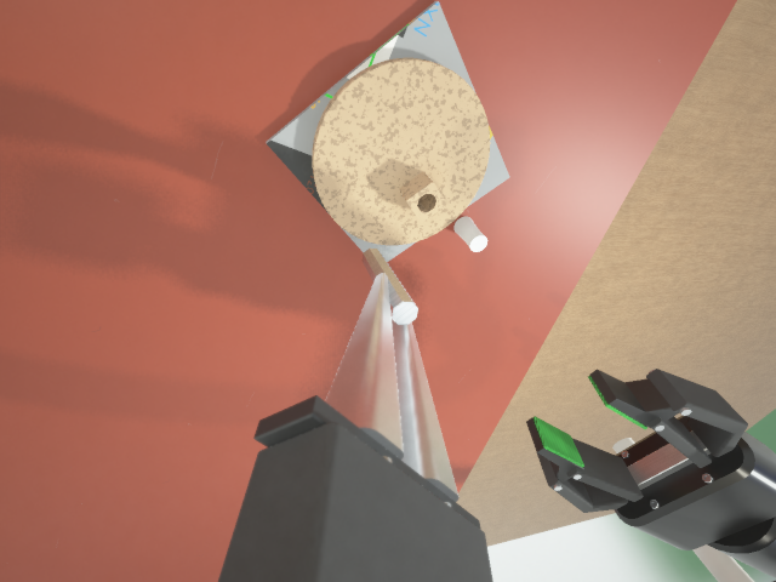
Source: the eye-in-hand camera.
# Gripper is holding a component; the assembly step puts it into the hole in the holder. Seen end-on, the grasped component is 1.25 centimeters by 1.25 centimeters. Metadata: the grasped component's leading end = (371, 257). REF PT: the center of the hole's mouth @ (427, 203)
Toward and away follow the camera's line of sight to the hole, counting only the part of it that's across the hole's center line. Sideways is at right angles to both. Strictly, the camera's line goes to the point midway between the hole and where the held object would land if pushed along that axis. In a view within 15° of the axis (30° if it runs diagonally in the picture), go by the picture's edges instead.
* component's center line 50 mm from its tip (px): (391, 291)
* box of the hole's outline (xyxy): [417, 193, 436, 212]
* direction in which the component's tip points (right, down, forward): [-0.25, -0.44, 0.86]
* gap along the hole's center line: 19 mm
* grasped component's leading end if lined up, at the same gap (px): (436, 215)
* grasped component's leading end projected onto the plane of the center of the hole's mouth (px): (366, 242)
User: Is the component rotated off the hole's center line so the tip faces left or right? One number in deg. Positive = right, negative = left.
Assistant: -6
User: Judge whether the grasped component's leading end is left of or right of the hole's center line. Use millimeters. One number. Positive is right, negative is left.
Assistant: -49
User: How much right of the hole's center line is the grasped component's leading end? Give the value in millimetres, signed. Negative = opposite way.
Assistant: -49
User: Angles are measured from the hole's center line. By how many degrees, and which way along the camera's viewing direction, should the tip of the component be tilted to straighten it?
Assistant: 10° toward the camera
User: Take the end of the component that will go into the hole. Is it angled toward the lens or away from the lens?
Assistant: Away from the lens
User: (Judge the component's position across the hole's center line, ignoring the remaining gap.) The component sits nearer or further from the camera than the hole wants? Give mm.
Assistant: Further, 3 mm.
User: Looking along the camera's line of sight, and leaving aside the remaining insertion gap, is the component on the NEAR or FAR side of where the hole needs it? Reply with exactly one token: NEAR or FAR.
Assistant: FAR
